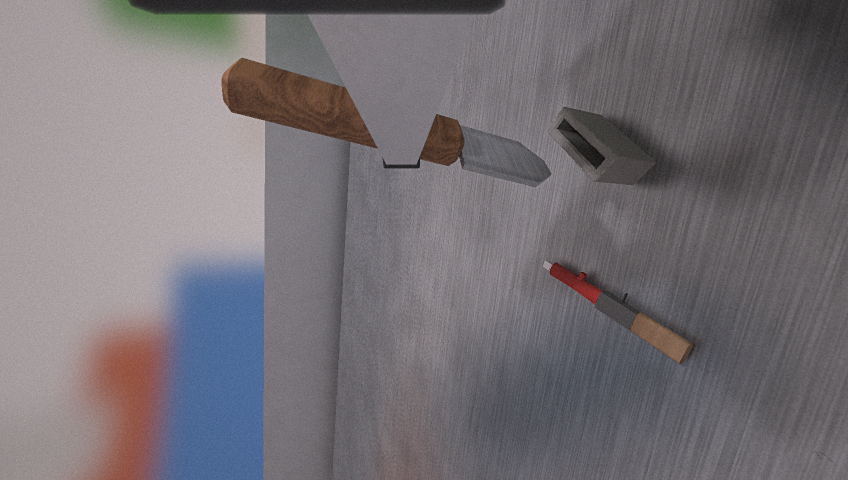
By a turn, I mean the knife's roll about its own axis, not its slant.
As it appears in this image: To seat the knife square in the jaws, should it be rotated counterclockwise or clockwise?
Clockwise

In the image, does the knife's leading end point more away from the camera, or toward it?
Away

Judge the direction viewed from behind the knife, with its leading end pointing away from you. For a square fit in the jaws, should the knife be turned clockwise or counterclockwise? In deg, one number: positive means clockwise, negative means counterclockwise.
9

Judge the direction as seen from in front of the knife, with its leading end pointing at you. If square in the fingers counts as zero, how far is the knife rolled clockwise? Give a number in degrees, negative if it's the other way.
9
